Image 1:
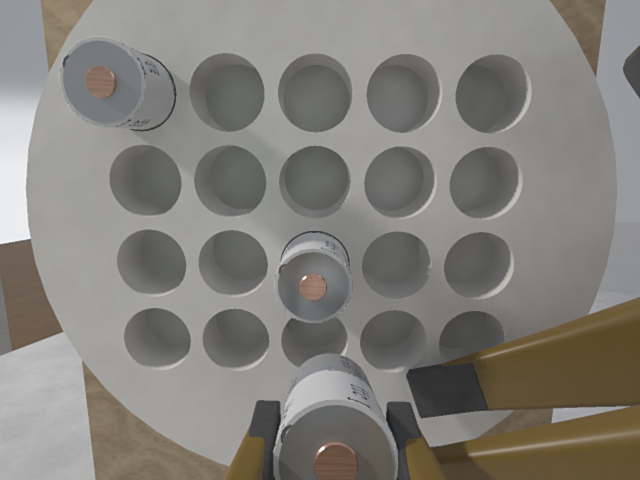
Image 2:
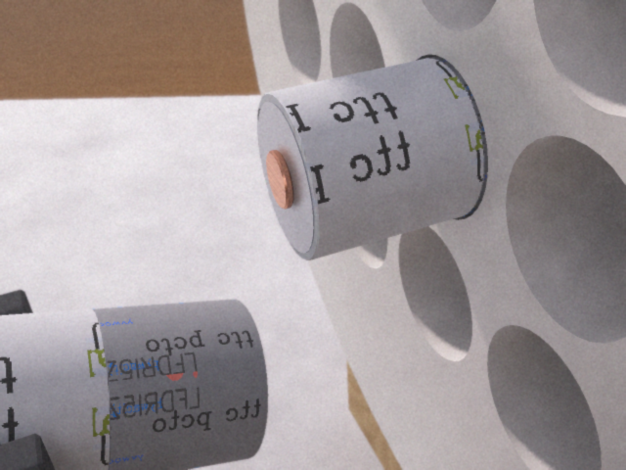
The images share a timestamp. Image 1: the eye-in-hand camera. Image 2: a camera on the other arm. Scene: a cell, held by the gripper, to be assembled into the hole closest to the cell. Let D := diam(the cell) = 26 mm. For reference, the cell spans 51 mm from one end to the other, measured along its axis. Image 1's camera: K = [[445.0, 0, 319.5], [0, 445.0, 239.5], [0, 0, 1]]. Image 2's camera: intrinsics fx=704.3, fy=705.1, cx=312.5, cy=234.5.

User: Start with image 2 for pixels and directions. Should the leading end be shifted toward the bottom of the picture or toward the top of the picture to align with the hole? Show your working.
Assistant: Leading end at [240, 377], hole at [432, 291]
Gap along the axis ≈ 39.5 mm
Pushed straight in, it lands at [448, 308]
Its miss has a component of 21.2 px toward the bottom of the picture
Scale that way ≈ 5.48 px/mm
Offset = 21.2 / 5.48 = 3.9 mm
So: up

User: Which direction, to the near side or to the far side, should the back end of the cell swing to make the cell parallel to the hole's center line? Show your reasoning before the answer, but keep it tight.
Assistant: If it were straight, the cell would be seen about 83° from end-on
It's seen about 71° from end-on
Its back end leans 83 - 71 = 12° to the near side, so its leading end points to the far side
So: far side

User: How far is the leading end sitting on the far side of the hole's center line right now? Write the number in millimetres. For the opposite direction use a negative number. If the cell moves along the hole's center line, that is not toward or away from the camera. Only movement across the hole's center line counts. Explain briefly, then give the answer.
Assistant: Image 2: leading end at [240, 377], hole at [432, 291]
Image 1: leading end at [329, 394], hole at [314, 341]
Let g be the gap along the axis, d the offset away from image 2's camera, and s the offset downward in image 2
s ≈ 3.9 mm
In image 2 it looks 34.4 mm out along the axis: 0.91 g + 0.41 d - 0.01 s = 34.4
In image 1 it looks 5.6 mm across the axis (right is positive): -0.68 d + 0.73 s = 5.6
Solving: g = 39.7 mm, d = -4.0 mm
So: -4.0

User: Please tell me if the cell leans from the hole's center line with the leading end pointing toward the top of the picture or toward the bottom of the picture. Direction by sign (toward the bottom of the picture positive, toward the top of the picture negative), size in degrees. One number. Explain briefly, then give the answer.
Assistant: Leading end at [240, 377]
30 mm back along its center line: [47, 400]
If it were straight, that would be at [54, 438]
The difference has a component of 37.7 px toward the top of the picture
At about 6.72 px/mm, that's 37.7 / 6.72 = 5.6 mm
Its back end leans asin(5.6 / 30) = 11° that way, so its leading end points toward the bottom of the picture
So: 11
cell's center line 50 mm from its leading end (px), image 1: [335, 463]
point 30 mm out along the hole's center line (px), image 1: [312, 379]
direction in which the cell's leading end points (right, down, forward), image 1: [0.00, 0.07, 1.00]
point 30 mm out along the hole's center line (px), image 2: [282, 339]
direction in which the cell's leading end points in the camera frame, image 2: [0.90, -0.03, 0.43]
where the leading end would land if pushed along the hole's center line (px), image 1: [328, 340]

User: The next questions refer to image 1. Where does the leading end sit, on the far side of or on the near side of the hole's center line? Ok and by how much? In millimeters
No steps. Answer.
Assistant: near side, 0.2 mm
